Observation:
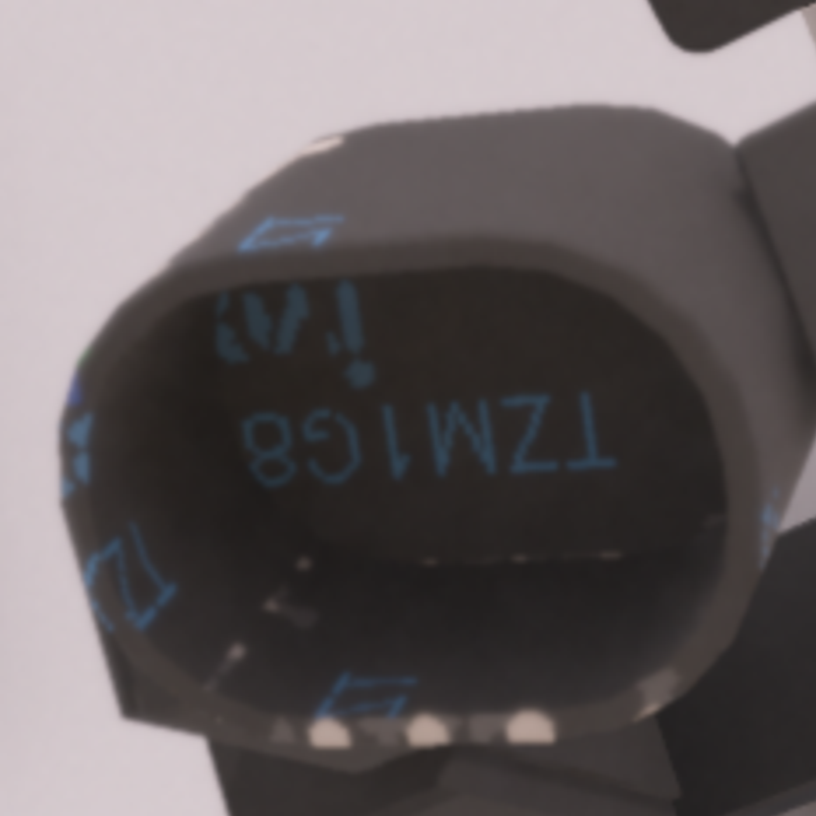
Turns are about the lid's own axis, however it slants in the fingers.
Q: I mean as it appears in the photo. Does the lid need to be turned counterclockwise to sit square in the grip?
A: Yes
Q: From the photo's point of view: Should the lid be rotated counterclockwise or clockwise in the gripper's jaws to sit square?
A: Counterclockwise
